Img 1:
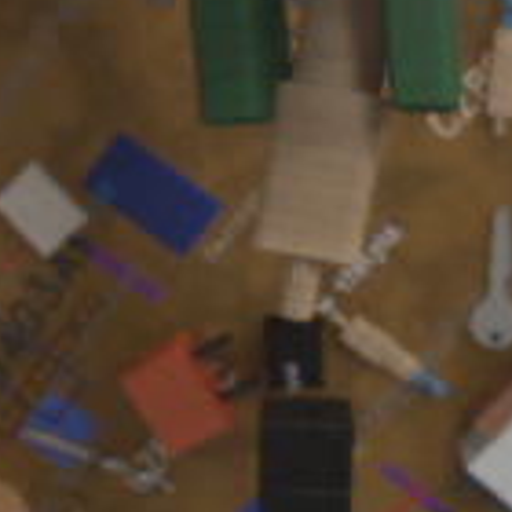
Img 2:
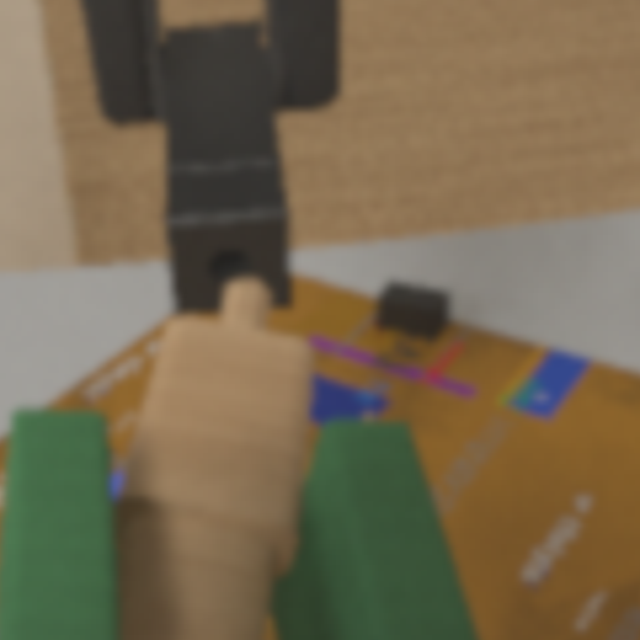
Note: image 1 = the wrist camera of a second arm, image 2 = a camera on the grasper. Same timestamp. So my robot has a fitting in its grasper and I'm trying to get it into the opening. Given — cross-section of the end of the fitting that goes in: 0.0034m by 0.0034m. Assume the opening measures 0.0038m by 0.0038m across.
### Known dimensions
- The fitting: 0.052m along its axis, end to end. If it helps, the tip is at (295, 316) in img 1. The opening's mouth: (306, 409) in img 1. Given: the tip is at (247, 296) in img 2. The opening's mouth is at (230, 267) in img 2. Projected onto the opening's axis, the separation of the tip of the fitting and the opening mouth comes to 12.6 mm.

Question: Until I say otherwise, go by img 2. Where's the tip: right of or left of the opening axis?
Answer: right

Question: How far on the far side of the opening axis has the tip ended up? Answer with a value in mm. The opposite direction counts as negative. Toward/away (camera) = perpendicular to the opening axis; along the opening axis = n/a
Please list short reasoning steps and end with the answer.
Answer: Img 2: tip at (247, 296), opening at (230, 267)
Img 1: tip at (295, 316), opening at (306, 409)
Let g be the gap along the axis, d the offset away from img 2's camera, and s the offset to the right in img 2
s ≈ 1.3 mm
In img 2 it looks 2.4 mm out along the axis: 0.59 g + 0.81 d - 0.01 s = 2.4
In img 1 it looks 10.1 mm out along the axis: 0.95 g + 0.3 d = 10.1
Solving: g = 12.6 mm, d = -6.2 mm
Final answer: -6.2

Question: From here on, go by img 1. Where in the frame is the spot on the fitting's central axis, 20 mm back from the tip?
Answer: (326, 135)

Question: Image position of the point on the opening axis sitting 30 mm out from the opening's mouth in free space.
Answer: (310, 155)

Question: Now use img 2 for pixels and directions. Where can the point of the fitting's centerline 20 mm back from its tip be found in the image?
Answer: (213, 482)

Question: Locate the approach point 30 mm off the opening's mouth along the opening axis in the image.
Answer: (241, 518)

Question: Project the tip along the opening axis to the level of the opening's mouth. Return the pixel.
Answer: (241, 207)

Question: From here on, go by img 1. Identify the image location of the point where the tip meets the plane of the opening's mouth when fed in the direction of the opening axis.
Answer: (294, 425)
